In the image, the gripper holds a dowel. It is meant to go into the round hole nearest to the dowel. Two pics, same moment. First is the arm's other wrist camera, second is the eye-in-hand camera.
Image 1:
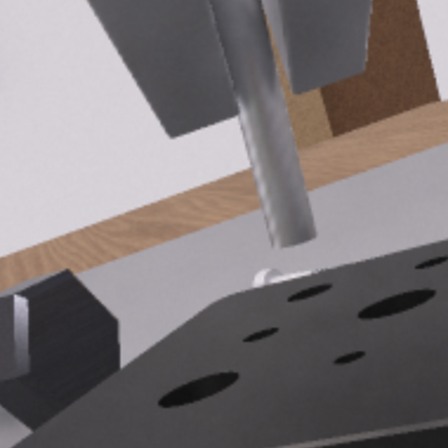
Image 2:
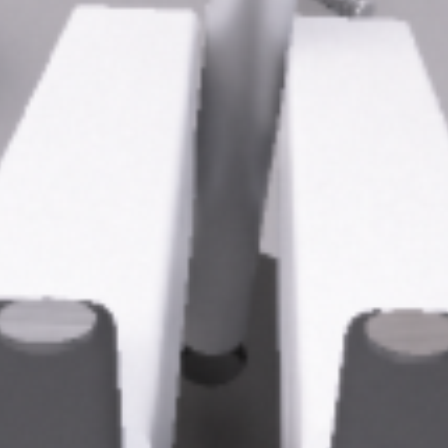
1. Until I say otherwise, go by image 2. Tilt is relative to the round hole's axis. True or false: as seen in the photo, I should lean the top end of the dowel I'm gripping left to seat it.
True

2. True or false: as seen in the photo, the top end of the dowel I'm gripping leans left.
False

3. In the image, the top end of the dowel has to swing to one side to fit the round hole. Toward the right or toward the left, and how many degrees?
Toward the left, 4°

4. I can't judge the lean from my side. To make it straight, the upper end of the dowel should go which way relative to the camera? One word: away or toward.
away

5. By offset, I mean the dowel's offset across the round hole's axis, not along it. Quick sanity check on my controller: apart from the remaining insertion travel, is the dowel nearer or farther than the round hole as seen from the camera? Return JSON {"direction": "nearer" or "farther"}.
{"direction": "nearer"}

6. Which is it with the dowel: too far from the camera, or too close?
Too close to the camera, 2 mm.
